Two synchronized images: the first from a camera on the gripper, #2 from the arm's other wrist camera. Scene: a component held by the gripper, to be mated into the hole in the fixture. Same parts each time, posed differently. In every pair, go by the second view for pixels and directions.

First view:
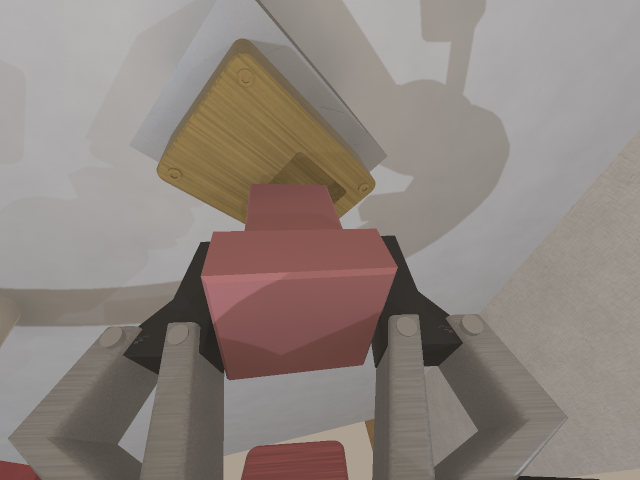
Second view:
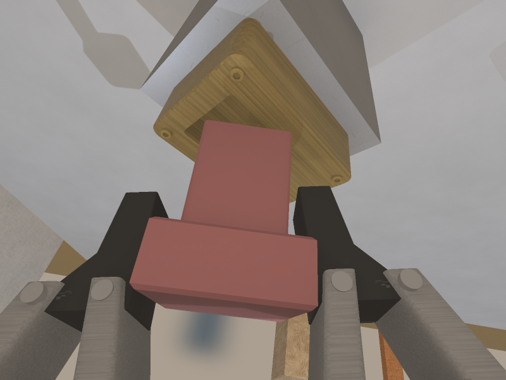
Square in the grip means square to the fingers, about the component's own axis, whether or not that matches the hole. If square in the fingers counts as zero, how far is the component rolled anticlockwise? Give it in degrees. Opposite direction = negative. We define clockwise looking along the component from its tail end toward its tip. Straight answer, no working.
-6

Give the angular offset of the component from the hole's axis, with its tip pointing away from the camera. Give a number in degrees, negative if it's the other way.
-6

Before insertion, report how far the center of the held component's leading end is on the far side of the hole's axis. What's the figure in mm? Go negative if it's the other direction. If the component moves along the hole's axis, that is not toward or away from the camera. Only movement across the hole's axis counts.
-4.0

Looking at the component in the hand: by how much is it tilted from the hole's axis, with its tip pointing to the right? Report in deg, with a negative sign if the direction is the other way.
-4

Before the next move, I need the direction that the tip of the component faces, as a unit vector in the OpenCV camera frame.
[0.10, -0.87, 0.49]

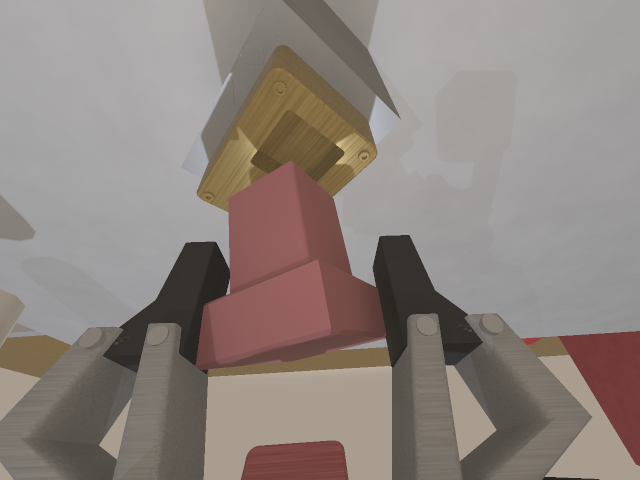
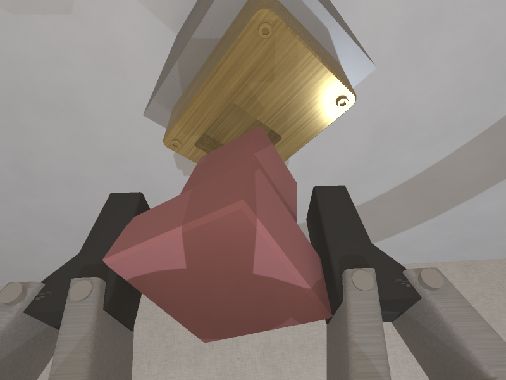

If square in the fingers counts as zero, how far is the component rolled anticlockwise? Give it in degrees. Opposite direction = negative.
31

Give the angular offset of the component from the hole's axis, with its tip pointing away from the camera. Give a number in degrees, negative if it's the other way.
12

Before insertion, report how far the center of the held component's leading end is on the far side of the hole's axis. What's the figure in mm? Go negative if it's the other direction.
-3.1

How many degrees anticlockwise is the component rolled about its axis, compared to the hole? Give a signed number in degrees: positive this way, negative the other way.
-18

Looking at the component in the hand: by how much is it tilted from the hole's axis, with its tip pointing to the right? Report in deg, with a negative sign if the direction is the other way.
9

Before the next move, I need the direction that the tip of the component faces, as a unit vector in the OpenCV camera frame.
[0.12, -0.58, 0.80]

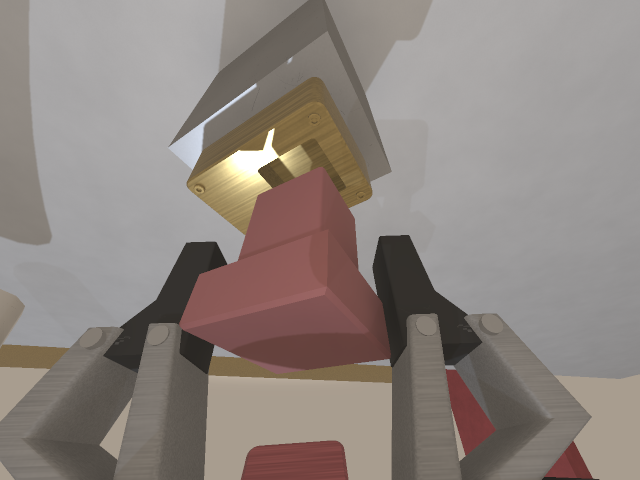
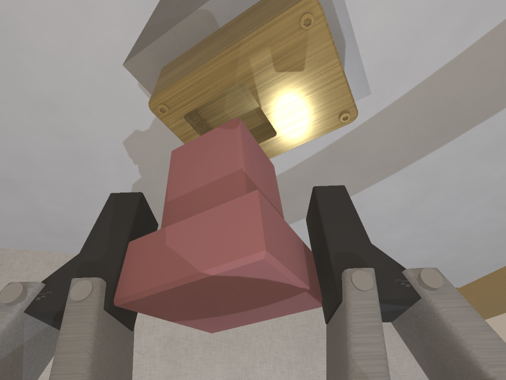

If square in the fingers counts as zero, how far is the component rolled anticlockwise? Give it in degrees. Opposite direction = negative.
27

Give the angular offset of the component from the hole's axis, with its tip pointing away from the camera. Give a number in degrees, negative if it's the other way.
-1

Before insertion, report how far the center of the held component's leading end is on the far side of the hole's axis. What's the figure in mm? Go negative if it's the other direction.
1.0

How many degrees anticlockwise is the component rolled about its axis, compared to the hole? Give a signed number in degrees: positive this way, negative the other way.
-2

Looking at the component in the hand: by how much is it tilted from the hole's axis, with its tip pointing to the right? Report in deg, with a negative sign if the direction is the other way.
-3

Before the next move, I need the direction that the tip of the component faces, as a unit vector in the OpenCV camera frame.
[-0.09, -0.77, 0.63]

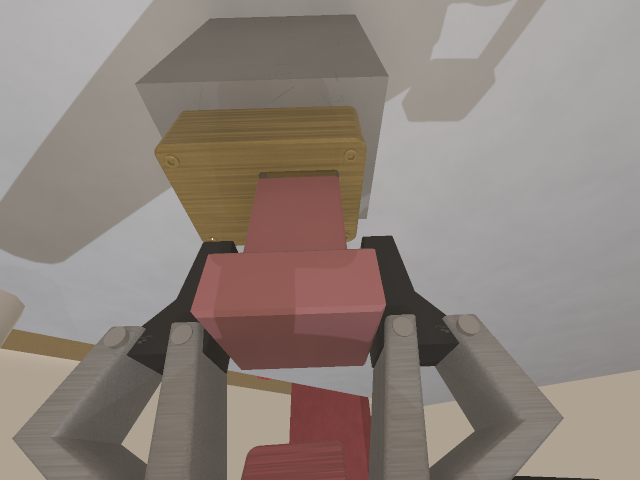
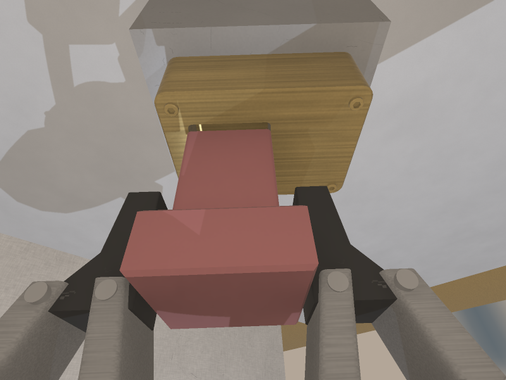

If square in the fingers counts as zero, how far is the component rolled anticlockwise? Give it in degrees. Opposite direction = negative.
0

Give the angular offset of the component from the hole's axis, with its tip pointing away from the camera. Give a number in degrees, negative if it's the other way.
0

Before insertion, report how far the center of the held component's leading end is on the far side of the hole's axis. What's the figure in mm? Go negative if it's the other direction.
0.0

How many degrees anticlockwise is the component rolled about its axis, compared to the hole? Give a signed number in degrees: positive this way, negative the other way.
0

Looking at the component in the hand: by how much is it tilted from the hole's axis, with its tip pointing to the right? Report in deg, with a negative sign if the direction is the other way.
0

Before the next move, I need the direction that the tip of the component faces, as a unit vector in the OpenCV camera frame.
[-0.03, -0.76, 0.65]

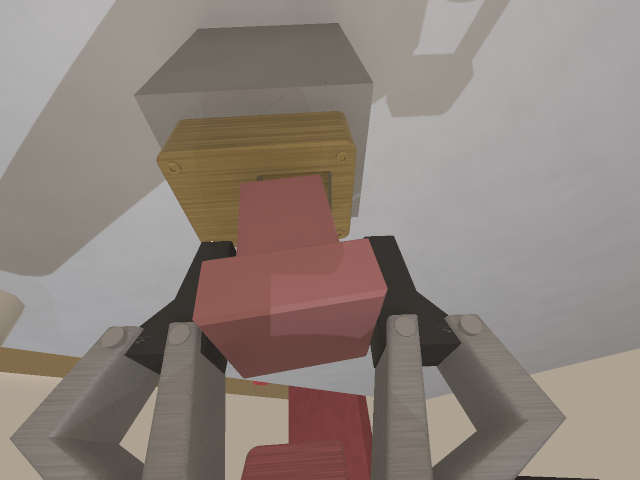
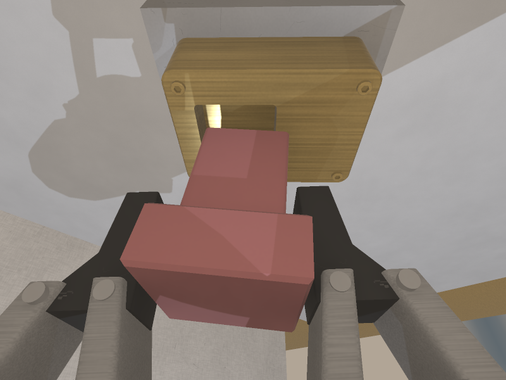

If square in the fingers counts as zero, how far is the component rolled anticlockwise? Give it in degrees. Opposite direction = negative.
0

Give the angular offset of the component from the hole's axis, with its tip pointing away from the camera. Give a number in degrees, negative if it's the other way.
-1

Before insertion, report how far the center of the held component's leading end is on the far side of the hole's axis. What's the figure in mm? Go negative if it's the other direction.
3.4

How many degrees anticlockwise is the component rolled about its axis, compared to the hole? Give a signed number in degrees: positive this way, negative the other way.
0

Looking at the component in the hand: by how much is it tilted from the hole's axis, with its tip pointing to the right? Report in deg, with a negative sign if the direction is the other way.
5

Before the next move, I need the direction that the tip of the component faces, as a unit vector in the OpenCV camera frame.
[0.11, -0.77, 0.63]
